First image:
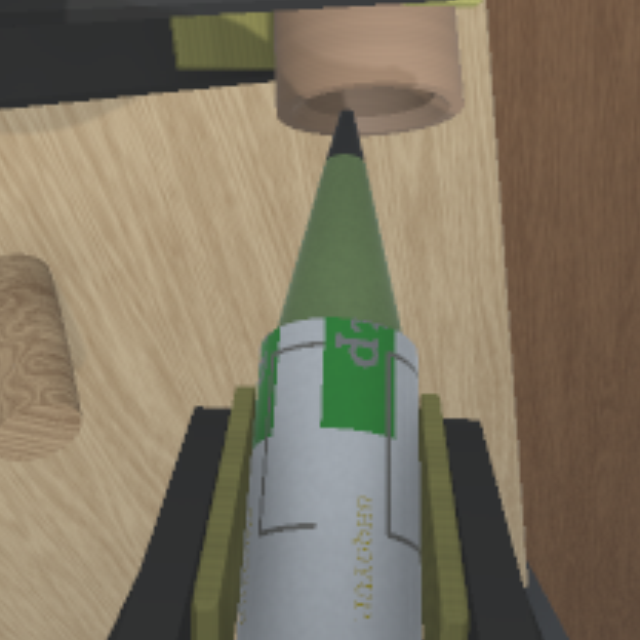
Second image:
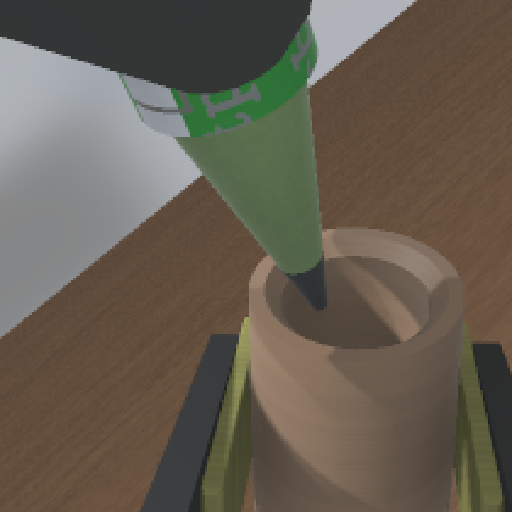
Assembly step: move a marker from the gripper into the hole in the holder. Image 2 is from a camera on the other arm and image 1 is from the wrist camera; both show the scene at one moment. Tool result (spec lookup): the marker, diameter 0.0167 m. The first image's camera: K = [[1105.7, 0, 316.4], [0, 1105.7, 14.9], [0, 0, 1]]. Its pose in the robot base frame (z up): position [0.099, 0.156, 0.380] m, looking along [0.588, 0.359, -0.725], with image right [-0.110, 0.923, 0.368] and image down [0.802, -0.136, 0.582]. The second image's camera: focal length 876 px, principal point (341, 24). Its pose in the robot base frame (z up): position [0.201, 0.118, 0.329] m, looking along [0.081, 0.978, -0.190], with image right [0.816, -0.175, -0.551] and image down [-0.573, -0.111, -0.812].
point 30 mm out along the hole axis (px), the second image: (362, 39)
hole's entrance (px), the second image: (356, 286)
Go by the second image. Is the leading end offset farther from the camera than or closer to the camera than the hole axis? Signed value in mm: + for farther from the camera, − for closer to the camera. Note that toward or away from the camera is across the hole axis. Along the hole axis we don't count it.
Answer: -6
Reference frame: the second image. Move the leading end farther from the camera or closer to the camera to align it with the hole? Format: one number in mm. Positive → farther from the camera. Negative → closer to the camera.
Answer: 6
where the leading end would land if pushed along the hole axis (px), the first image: (346, 98)
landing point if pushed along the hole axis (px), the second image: (319, 319)
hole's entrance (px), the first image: (370, 111)
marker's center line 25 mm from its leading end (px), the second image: (248, 128)
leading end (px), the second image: (319, 304)
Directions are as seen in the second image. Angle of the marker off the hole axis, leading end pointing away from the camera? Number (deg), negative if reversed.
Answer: 13.7
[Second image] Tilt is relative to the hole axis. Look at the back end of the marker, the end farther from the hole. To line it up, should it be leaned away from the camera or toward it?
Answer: Away
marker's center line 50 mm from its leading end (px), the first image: (332, 538)
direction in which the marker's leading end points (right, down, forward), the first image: [0.05, -0.75, 0.66]
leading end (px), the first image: (347, 113)
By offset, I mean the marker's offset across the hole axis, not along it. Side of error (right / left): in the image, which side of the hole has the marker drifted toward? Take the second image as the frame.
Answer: Left
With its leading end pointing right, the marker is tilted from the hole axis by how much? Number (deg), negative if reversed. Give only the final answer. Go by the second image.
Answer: 15.0
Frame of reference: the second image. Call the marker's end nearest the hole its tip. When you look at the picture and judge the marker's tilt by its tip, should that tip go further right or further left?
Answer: The tip should go further left.
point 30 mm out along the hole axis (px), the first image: (384, 350)
